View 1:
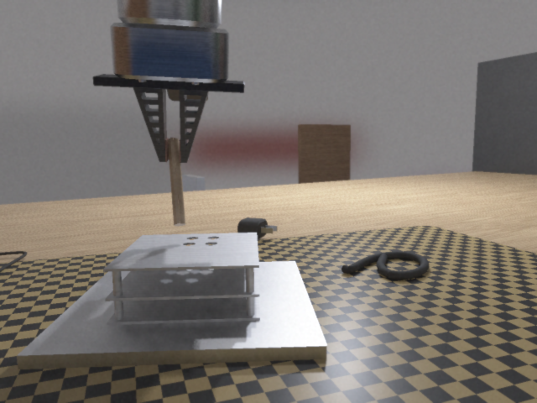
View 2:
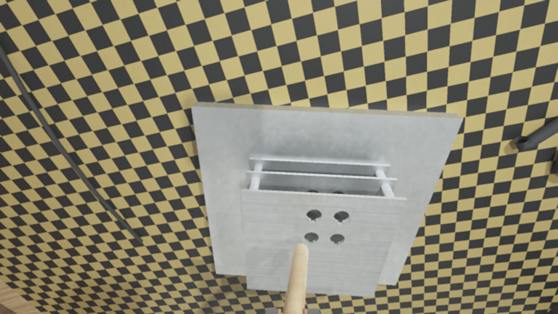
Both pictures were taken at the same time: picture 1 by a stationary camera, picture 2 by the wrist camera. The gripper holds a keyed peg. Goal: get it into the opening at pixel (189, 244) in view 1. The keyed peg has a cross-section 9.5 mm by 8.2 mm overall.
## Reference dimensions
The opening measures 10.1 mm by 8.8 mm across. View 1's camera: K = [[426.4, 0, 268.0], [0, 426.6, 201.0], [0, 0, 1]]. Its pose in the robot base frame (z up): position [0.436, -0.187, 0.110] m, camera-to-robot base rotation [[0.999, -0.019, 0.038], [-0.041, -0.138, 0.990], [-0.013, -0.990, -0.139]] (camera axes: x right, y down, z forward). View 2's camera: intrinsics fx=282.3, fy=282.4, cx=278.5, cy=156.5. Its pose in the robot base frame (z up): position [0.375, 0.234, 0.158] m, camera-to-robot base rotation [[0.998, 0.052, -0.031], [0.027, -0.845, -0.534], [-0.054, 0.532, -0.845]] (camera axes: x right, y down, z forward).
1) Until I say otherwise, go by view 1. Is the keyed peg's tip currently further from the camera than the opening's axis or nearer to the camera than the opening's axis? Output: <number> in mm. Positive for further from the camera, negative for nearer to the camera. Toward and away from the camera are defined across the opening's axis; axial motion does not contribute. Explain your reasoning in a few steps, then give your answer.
View 1: tip at (179, 224), opening at (189, 244)
View 2: tip at (300, 250), opening at (311, 237)
Let g be the gap along the axis, d the offset away from view 1's camera, and s the offset to the right in view 1
s ≈ -5.9 mm
In view 1 it looks 13.6 mm out along the axis: 0.97 g + 0.23 d = 13.6
In view 2 it looks 6.6 mm out along the axis: 0.74 g - 0.67 d - 0.02 s = 6.6
Solving: g = 12.9 mm, d = 4.6 mm
Answer: 4.6
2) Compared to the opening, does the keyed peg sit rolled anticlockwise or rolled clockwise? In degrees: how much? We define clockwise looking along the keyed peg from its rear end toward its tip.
1° anticlockwise
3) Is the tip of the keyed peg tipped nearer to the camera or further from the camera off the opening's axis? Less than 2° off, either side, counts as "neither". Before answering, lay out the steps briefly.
If it were straight, the keyed peg would be seen about 79° from end-on
It's seen about 101° from end-on
Its rear end leans 101 - 79 = 22° further from the camera, so its tip points nearer to the camera
Answer: Nearer
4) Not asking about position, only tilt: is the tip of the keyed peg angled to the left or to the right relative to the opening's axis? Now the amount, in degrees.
2° right
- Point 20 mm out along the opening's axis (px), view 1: (188, 215)
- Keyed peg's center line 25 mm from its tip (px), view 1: (177, 190)
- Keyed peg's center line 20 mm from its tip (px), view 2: (298, 271)
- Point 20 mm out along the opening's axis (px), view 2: (312, 266)
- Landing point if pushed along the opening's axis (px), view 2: (300, 232)
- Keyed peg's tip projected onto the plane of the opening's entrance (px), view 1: (180, 242)
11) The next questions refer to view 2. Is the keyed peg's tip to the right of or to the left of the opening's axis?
Left
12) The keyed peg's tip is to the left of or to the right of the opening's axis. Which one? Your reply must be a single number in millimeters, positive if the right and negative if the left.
-6.1
